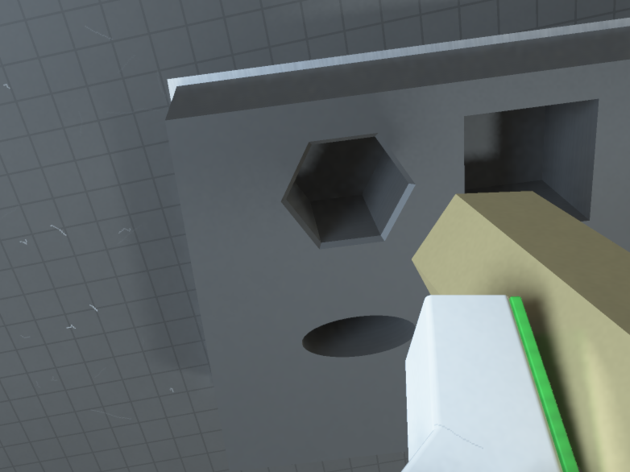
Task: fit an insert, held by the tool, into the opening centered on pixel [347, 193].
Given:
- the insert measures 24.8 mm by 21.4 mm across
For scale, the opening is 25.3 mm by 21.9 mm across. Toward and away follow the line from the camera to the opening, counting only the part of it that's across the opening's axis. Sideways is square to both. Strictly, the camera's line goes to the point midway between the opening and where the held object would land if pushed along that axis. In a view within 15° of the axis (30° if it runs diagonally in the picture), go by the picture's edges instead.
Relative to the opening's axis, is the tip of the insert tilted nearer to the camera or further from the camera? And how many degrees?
0°

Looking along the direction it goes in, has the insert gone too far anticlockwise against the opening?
No

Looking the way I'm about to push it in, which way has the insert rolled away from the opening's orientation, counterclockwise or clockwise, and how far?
Clockwise, 7°.

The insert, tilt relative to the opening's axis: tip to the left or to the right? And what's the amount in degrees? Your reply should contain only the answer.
6° left

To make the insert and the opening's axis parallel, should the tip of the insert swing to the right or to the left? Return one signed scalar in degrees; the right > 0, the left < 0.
6

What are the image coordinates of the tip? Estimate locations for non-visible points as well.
[486, 255]

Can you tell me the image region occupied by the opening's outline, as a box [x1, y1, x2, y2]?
[289, 139, 406, 243]

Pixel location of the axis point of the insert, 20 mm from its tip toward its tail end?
[550, 315]

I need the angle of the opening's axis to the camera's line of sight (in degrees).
24

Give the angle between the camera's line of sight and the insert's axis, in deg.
34

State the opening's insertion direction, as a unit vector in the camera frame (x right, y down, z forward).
[-0.02, -0.40, 0.92]

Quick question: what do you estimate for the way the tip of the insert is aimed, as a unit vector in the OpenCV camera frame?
[-0.10, -0.34, 0.94]

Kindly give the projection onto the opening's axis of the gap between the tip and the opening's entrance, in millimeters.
32.0

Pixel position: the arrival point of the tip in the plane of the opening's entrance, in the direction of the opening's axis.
[433, 184]

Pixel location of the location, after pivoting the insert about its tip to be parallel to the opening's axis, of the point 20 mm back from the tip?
[536, 323]
